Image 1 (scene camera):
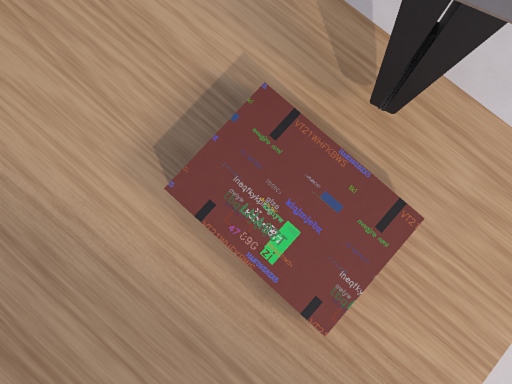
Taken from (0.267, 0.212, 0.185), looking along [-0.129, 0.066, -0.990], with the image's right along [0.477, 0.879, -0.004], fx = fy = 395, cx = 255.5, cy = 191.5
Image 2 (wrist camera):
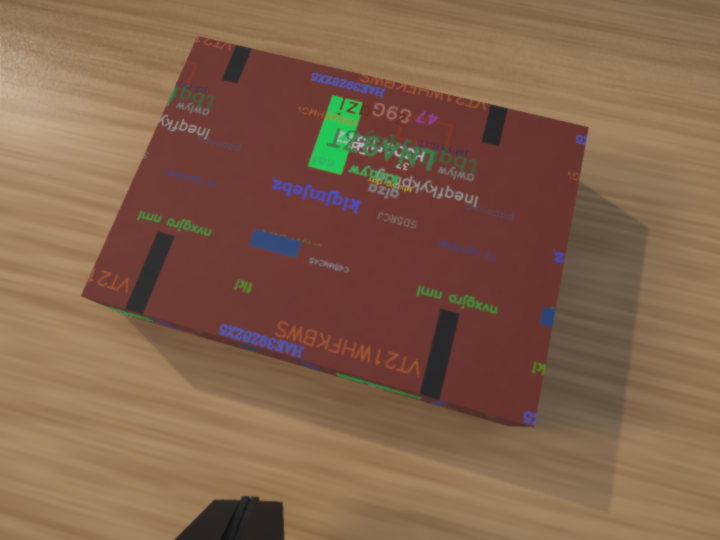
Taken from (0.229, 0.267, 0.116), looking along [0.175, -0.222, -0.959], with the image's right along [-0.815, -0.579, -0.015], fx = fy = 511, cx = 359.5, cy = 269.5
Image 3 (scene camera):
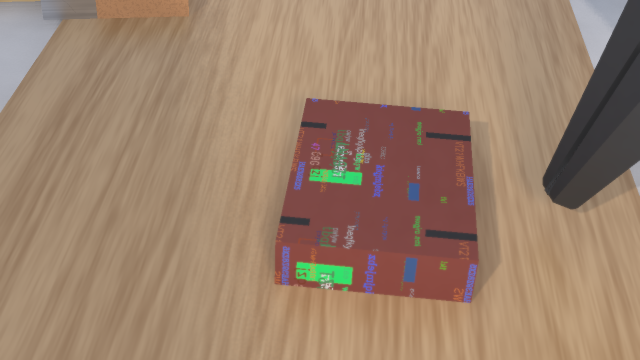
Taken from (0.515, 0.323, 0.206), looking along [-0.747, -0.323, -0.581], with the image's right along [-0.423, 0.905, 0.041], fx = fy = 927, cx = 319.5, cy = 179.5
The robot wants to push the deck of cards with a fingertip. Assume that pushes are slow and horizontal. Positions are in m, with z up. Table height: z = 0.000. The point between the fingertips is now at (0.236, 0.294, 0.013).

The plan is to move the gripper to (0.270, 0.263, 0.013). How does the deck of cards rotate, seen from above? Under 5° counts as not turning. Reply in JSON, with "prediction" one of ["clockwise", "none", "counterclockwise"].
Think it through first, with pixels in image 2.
The push goes from (251, 520) to (219, 283).
In image 2, it goes mostly up.
The center of mass is at (347, 224). Projected to the push's height, it's at (346, 217).
The push's line passes left of the center of mass.
Pushing up, left of the center of mass, turns it clockwise.
Answer: {"prediction": "clockwise"}

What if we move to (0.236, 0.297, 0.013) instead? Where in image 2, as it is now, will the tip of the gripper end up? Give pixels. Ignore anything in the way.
(239, 537)
